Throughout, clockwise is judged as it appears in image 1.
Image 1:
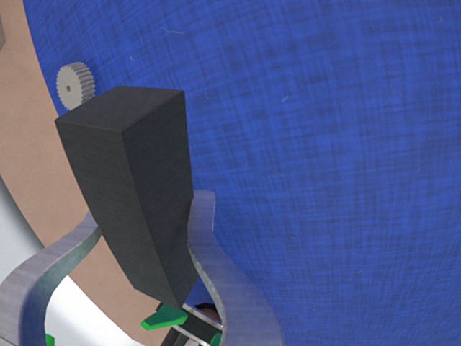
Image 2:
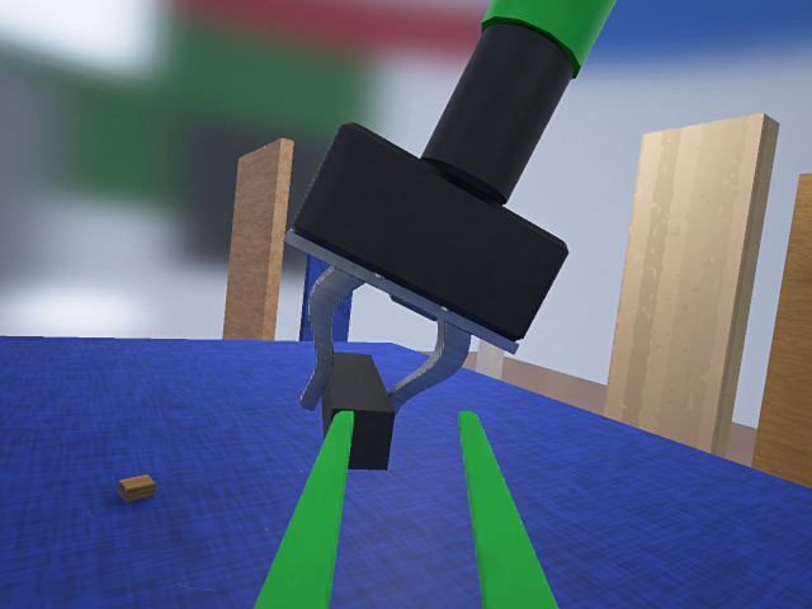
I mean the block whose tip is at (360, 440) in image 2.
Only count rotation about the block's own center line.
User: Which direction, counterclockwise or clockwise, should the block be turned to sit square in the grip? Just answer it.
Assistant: counterclockwise
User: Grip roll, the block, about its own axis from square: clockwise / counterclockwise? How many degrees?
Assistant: clockwise, 19.6 degrees
